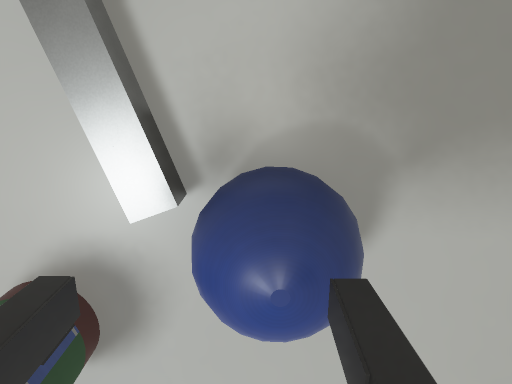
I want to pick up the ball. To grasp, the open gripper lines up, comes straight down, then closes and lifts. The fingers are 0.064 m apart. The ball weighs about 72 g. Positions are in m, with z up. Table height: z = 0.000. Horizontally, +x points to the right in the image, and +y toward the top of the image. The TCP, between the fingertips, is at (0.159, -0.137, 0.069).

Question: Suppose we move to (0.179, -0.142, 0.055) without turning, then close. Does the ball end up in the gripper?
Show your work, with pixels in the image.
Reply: Open fingertips: (171, 286) and (386, 288)
Their height above the table: 0.055 m
Way in: clear.
The fingers overlap it by 0.006 m from their tips.
They meet a corner or a slope.
That's too steep for friction to hold.
Answer: No.

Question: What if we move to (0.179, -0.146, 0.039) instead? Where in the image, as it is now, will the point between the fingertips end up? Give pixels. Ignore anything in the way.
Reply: (278, 272)

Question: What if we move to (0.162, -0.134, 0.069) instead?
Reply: (215, 289)
